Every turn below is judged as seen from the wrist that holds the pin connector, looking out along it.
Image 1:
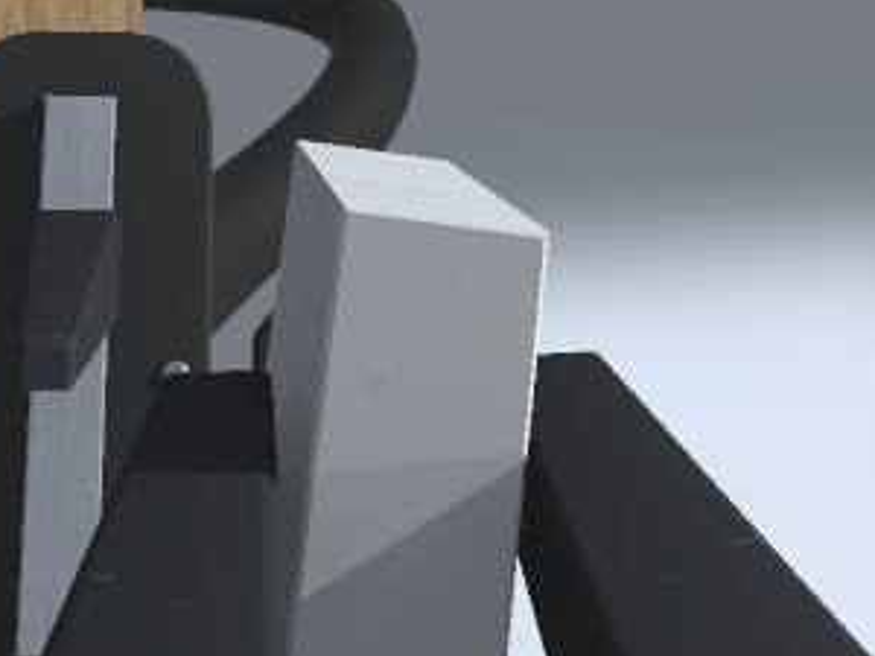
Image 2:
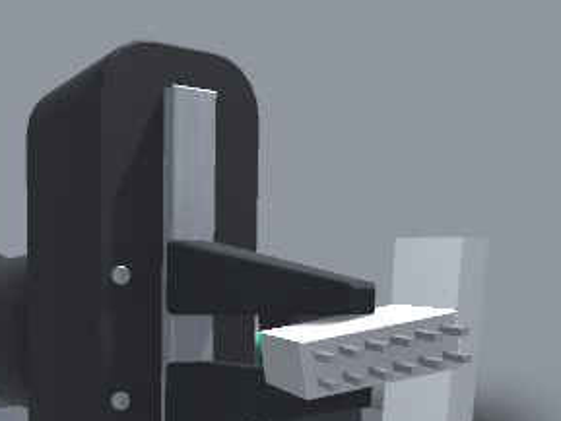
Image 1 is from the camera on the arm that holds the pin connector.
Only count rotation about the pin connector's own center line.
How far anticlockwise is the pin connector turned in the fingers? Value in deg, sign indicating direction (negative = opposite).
-11
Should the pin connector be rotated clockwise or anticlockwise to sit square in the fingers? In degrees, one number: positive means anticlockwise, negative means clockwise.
11
